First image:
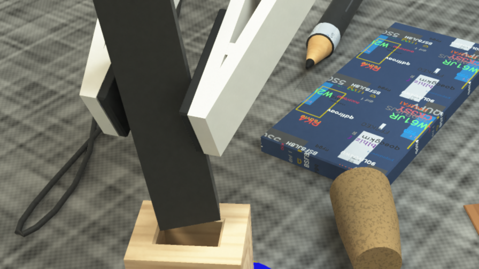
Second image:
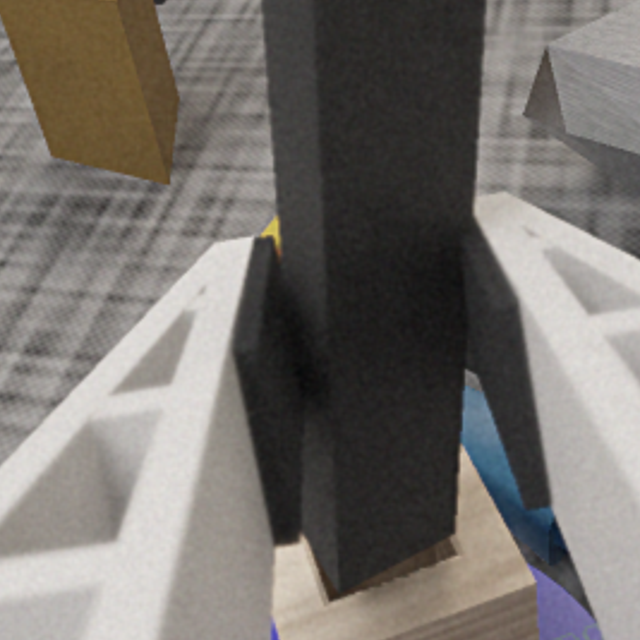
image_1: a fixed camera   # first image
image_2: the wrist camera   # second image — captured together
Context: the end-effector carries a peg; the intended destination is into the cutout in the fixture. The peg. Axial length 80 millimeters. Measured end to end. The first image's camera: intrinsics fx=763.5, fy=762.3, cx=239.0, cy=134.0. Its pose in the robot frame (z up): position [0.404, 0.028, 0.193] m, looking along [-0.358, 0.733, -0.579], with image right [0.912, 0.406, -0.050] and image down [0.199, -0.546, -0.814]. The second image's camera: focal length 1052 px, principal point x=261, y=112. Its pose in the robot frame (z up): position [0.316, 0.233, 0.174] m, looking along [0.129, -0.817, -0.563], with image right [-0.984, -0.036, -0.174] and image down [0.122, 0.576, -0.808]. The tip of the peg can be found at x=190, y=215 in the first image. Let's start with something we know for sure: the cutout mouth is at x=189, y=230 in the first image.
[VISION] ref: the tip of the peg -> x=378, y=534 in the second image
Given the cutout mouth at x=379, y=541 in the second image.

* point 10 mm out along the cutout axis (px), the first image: x=185, y=202
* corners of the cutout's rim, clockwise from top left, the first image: x=162, y=217, x=222, y=219, x=217, y=244, x=155, y=242
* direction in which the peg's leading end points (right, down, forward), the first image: [0.16, 0.81, 0.56]
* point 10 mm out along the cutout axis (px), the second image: x=369, y=492
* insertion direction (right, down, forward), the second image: [0.17, 0.81, 0.56]
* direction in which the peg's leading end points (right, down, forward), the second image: [0.07, 0.83, 0.55]
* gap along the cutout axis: 4.1 mm
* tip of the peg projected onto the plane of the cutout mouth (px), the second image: x=381, y=554
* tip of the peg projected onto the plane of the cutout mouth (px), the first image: x=191, y=226
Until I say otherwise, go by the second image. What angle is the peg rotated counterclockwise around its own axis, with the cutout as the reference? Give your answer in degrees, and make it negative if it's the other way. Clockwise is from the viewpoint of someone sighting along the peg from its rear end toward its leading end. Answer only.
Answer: 11.5
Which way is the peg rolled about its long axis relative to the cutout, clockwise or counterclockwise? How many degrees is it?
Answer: 11.5 deg counterclockwise
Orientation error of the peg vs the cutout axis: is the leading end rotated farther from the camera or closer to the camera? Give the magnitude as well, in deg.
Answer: 0.9 deg closer
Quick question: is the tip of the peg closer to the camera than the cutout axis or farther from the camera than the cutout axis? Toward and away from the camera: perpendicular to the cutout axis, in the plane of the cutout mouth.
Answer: closer
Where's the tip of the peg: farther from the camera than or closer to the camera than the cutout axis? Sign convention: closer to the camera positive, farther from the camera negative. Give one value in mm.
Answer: 1.7
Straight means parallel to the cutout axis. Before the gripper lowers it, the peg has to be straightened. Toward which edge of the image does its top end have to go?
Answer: Left
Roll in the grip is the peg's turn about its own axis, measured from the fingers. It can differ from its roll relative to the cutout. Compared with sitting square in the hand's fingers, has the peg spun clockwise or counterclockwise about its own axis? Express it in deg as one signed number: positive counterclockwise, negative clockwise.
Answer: 24.9
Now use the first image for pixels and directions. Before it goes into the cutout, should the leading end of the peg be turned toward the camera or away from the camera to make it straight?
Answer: away
